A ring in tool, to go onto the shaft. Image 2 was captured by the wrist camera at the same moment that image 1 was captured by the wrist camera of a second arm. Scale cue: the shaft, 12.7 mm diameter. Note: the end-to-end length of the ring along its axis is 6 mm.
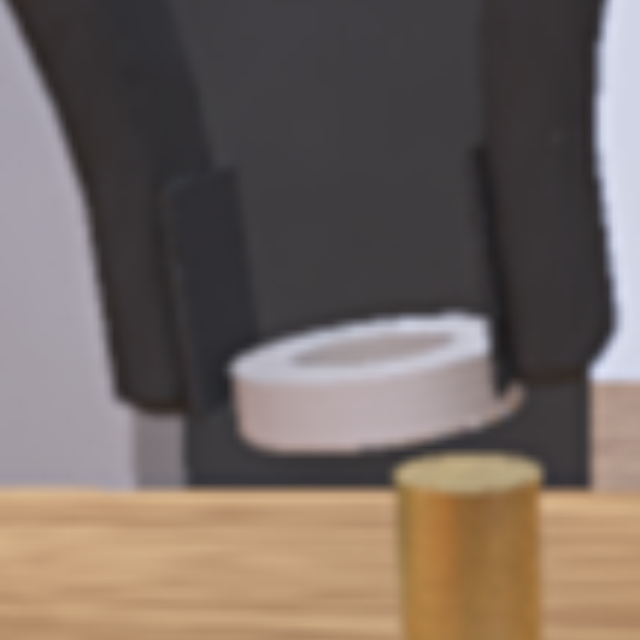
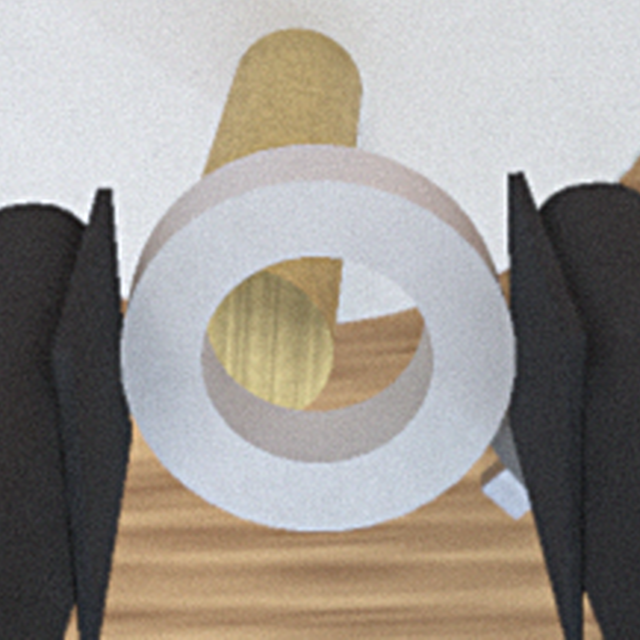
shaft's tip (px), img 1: (468, 472)
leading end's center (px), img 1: (382, 414)
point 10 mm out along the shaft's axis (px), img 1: (465, 358)
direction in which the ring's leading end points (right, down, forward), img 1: [0.13, 0.98, 0.14]
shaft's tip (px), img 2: (241, 347)
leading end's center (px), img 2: (314, 314)
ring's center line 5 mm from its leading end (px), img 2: (316, 357)
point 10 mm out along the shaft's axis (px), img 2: (222, 436)
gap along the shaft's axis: 6.5 mm
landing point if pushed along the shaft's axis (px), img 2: (322, 262)
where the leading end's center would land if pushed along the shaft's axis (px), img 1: (384, 490)
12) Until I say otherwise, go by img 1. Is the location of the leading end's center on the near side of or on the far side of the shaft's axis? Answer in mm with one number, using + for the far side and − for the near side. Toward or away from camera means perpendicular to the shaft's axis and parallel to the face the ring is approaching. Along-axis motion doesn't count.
-5.3
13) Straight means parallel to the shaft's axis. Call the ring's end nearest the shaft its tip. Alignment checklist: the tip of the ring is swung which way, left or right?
right
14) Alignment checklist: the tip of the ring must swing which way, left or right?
left
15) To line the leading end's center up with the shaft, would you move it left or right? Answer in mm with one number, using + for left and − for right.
-7.2
